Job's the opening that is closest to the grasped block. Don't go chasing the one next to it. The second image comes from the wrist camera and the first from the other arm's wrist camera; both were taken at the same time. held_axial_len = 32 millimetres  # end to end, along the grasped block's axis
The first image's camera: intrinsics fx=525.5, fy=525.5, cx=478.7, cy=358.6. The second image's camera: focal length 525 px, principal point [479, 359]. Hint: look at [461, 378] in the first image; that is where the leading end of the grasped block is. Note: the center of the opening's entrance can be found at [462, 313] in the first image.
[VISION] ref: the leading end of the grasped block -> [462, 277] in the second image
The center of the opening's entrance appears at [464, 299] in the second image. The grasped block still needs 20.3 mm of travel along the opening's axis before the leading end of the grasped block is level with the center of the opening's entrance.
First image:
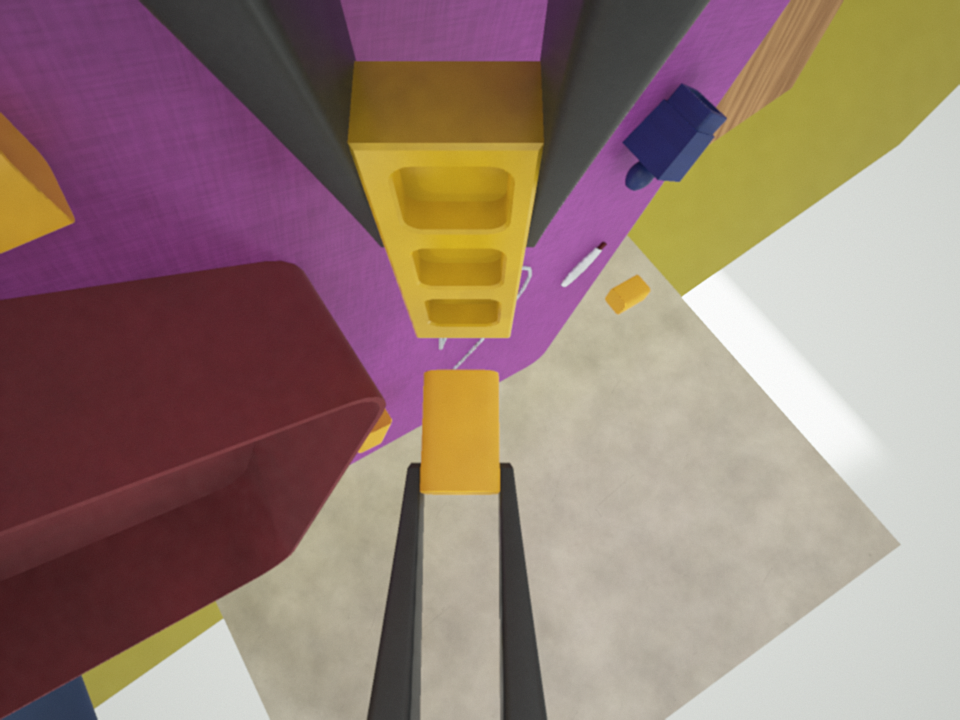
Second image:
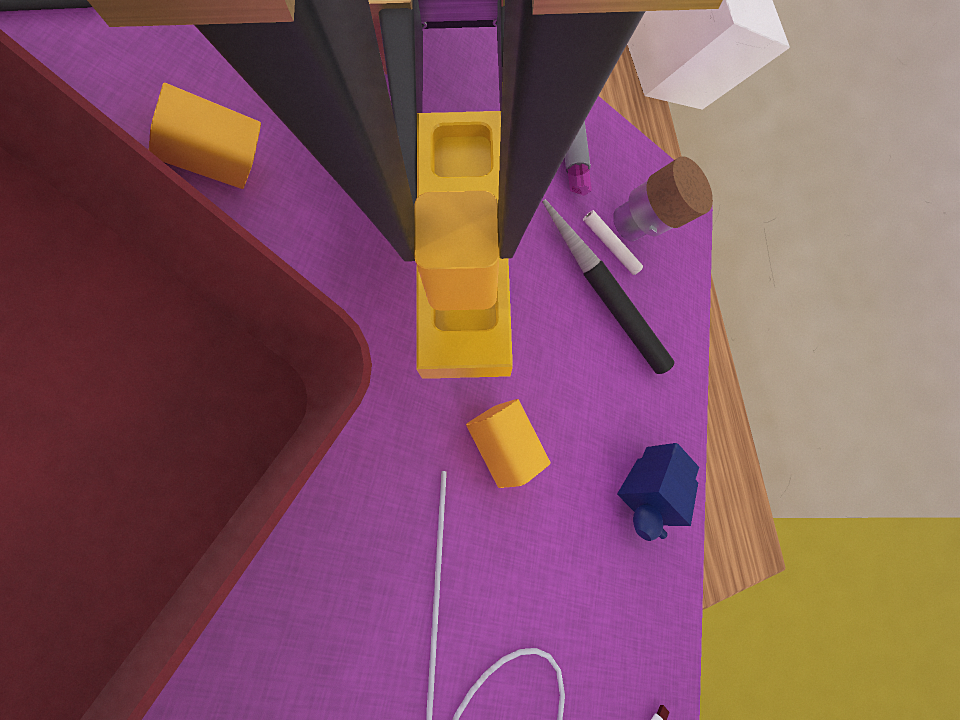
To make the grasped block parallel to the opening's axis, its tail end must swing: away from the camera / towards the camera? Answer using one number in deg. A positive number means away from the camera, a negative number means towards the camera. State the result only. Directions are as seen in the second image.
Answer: 0
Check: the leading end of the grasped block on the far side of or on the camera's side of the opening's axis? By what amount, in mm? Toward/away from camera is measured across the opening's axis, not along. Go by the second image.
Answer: 0 mm
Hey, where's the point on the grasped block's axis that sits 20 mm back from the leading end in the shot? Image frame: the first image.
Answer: [461, 448]
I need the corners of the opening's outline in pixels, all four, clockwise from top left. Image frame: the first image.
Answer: [422, 299], [499, 299], [497, 326], [429, 326]
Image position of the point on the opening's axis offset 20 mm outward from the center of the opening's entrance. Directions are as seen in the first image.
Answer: [461, 378]
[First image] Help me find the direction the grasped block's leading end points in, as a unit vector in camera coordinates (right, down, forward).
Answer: [0.00, -0.96, 0.28]
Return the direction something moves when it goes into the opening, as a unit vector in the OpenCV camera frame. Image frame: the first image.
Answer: [0.00, -0.96, 0.28]
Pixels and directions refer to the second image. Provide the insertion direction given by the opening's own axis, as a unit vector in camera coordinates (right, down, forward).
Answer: [0.01, 0.22, 0.97]
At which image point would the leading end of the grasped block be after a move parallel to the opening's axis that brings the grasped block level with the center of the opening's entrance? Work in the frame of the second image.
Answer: [464, 299]
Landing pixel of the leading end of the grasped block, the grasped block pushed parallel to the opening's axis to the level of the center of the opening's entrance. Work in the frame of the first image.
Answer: [462, 313]
